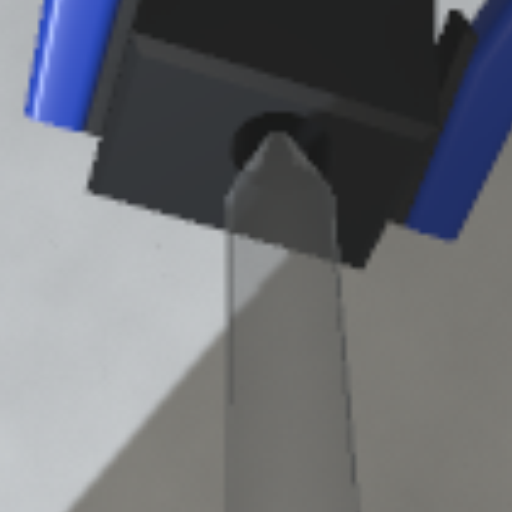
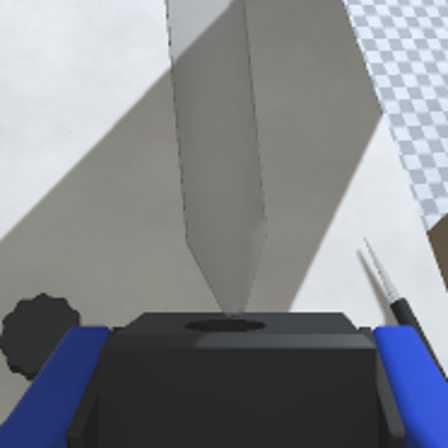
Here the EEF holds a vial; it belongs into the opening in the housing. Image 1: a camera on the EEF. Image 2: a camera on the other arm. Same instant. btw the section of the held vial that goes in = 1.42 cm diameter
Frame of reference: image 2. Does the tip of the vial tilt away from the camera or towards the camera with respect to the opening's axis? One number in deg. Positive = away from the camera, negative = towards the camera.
1
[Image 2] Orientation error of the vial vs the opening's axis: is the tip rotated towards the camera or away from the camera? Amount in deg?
away, 1 degree
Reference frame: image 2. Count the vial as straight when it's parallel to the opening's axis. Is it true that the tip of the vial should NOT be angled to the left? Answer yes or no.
no
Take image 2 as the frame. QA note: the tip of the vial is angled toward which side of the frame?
Right
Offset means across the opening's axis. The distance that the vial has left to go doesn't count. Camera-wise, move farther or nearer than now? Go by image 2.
Farther
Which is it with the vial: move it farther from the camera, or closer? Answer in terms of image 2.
Move it farther from the camera, 3.9 mm.
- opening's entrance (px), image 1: (282, 153)
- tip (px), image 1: (277, 141)
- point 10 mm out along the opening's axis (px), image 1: (277, 199)
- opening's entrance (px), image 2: (225, 325)
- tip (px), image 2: (233, 313)
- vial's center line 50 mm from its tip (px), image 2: (207, 29)
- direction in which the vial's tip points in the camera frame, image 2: [0.10, 0.99, -0.07]
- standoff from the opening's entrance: 2.6 mm
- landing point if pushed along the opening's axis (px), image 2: (233, 328)
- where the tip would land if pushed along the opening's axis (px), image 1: (279, 130)
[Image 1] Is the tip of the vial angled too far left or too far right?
Too far left
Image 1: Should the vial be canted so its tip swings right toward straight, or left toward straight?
Right
